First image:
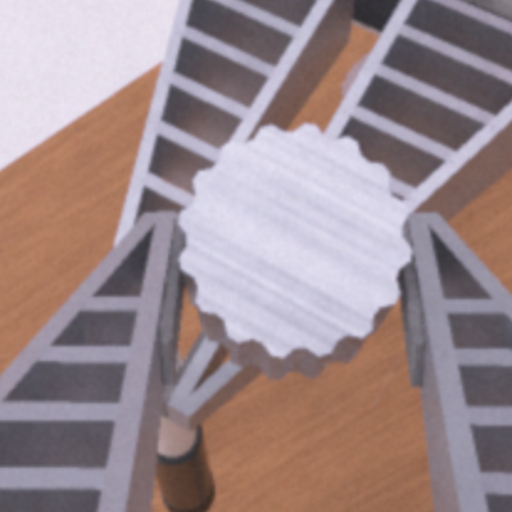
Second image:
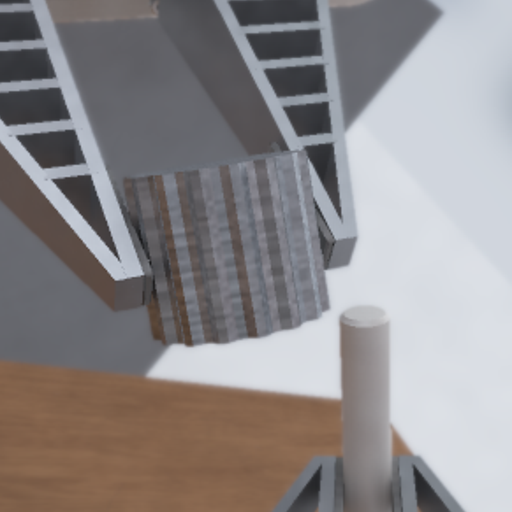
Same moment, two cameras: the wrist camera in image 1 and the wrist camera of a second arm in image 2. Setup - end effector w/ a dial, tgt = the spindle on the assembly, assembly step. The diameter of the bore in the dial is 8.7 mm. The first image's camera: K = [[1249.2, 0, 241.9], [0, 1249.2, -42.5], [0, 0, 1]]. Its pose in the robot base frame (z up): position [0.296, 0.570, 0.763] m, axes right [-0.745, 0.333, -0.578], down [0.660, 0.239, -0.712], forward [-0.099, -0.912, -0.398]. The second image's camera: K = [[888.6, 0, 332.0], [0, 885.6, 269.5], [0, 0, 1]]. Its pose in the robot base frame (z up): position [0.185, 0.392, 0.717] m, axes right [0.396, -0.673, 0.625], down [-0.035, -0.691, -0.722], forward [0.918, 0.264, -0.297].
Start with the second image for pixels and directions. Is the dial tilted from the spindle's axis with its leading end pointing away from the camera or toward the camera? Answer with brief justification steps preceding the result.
If it were straight, the dial would be seen about 67° from end-on
It's seen about 78° from end-on
Its tail end leans 78 - 67 = 11° away from the camera, so its leading end points toward the camera
So: Toward

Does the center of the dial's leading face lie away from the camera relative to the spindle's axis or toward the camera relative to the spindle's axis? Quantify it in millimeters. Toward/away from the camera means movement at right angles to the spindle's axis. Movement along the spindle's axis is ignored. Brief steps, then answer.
The second image: leading end at (242,320), spindle at (364,312)
The first image: leading end at (288,274), spindle at (133,283)
Let g be the gap along the axis, d the offset away from the second image's camera, and s the offset to the right in the second image
s ≈ -19.1 mm
In the second image it looks -0.9 mm out along the axis: 0.92 g + 0.38 d + 0.03 s = -0.9
In the first image it looks -4.7 mm out along the axis: 0.39 g - 0.68 d + 0.63 s = -4.7
Solving: g = 3.3 mm, d = -8.9 mm
So: Toward, 8.9 mm
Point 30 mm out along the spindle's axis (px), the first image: (106,184)
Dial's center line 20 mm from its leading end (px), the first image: (293,243)
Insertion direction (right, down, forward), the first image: [0.03, 0.60, 0.80]
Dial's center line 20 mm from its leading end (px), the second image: (219,189)
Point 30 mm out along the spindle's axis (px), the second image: (361,129)
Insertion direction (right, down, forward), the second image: [0.03, 0.94, 0.34]
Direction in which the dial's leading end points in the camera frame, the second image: [0.15, 0.97, 0.17]
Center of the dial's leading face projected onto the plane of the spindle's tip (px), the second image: (243,340)
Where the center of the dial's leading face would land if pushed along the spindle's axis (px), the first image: (288,284)
